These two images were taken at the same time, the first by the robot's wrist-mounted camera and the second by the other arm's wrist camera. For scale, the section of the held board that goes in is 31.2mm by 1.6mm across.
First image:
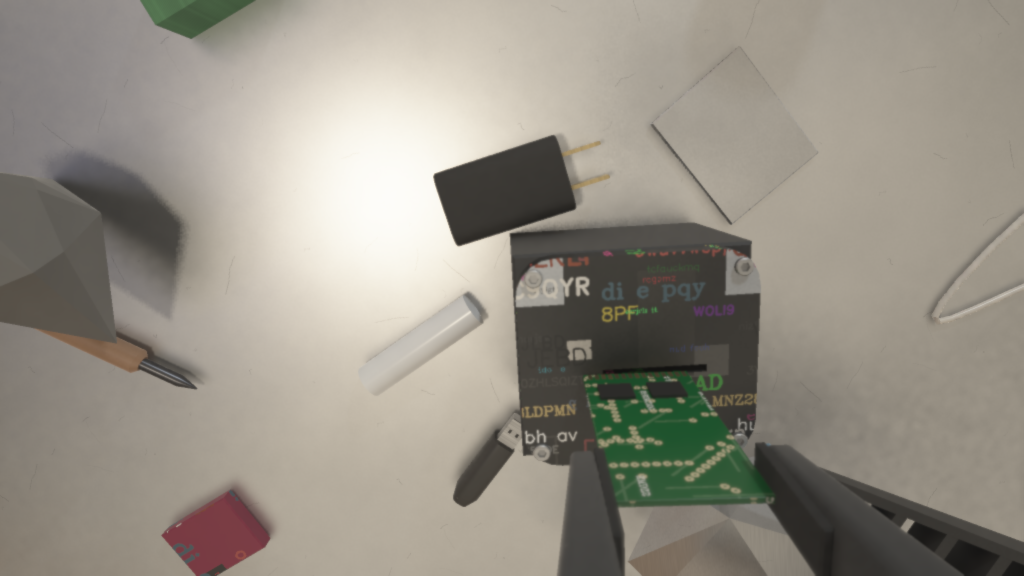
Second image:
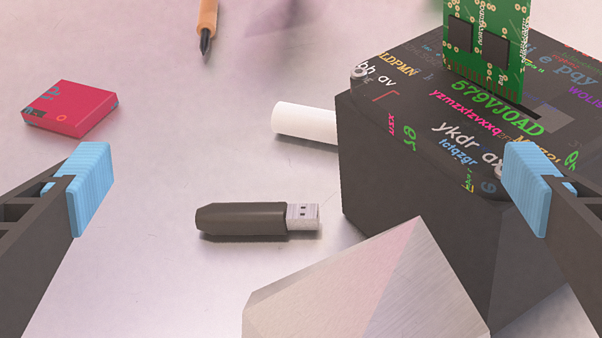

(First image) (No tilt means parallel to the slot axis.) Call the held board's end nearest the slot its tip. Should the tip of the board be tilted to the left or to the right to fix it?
The tip should be tilted to the left.
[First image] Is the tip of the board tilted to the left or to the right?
The tip is tilted to the right.
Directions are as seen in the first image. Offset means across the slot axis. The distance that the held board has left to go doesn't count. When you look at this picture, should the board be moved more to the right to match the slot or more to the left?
right
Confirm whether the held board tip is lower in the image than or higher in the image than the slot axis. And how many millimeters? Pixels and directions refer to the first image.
1.2 mm lower
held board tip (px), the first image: (634, 375)
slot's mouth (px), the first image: (654, 370)
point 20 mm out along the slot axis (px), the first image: (673, 396)
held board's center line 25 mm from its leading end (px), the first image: (650, 410)
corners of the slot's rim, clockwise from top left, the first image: (602, 369), (706, 363), (706, 371), (602, 377)
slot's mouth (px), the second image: (497, 94)
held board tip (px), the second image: (480, 83)
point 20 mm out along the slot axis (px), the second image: (504, 36)
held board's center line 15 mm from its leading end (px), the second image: (482, 39)
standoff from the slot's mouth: 1.0 mm
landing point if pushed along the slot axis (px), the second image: (479, 86)
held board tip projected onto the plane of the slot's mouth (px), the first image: (633, 374)
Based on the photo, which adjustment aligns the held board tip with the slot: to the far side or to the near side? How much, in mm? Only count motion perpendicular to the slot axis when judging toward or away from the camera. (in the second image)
3.6 mm to the near side
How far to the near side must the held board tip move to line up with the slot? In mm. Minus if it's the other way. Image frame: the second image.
3.6
